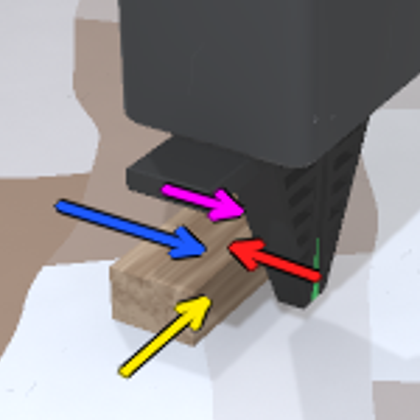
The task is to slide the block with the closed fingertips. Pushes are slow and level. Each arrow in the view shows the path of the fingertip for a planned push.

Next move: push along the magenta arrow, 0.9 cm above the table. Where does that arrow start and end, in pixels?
From [166, 189] to [238, 211]

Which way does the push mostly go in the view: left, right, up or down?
right

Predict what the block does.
It slides, and turns clockwise by about 20° (seen from above).
